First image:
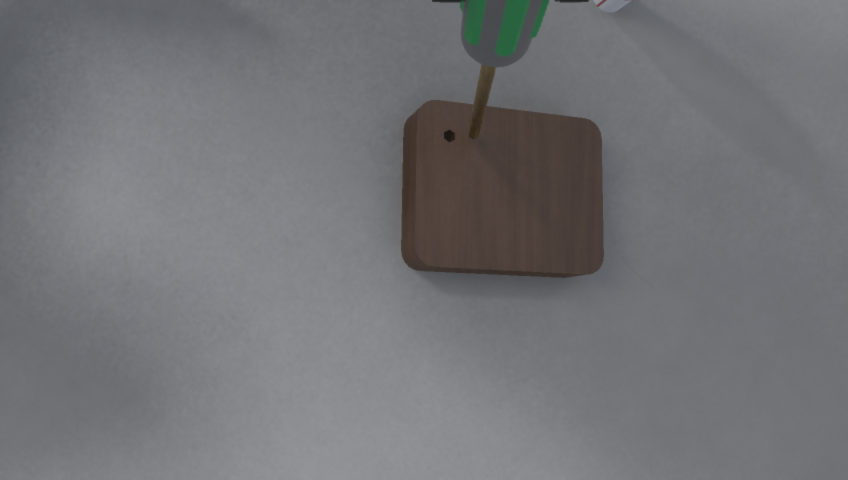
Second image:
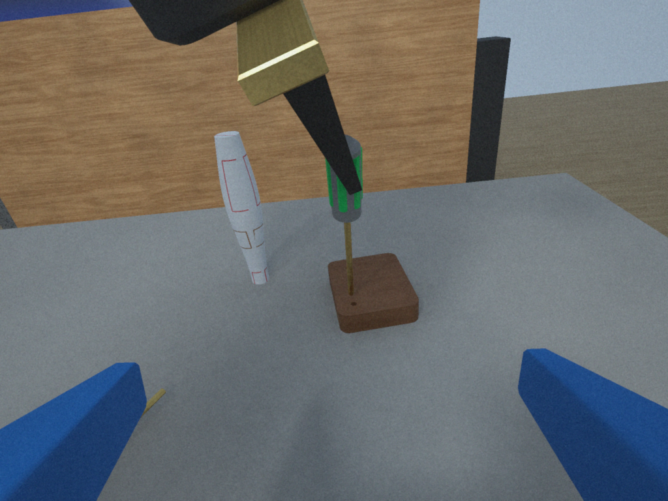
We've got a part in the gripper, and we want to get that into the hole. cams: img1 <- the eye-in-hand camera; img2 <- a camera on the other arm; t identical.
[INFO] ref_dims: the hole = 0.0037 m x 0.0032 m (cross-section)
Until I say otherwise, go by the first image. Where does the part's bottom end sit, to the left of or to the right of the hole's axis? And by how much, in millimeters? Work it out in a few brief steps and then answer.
Leading end at x=473, y=134, hole at x=449, y=135
Gap along the axis ≈ 2.8 mm
Pushed straight in, it lands at x=469, y=136
Its miss has a component of 20.2 px to the right
Scale that way ≈ 3.38 px/mm
Offset = 20.2 / 3.38 = 6.0 mm
Final answer: right, 6.0 mm
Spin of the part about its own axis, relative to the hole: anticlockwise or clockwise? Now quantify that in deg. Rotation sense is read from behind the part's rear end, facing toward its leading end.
anticlockwise, 1°
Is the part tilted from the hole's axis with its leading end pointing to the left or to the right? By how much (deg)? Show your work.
Leading end at x=473, y=134
50 mm back along its center line: x=489, y=64
If it were straight, that would be at x=562, y=73
The difference has a component of 68.8 px to the left
At about 4.33 px/mm, that's 68.8 / 4.33 = 15.9 mm
Its rear end leans asin(15.9 / 50) = 19° that way, so its leading end points to the right
Final answer: right, 19°
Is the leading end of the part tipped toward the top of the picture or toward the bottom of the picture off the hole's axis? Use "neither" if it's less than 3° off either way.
neither
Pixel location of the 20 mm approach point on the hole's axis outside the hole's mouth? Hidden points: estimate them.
x=477, y=115
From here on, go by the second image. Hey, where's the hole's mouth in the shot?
x=353, y=303
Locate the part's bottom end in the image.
x=351, y=293
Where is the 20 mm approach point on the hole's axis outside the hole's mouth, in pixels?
x=351, y=274
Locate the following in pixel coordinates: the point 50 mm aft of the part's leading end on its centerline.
x=347, y=235
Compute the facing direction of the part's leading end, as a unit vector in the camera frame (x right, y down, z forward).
[0.06, 0.65, 0.76]
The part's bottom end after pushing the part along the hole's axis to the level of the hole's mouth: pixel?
x=351, y=297
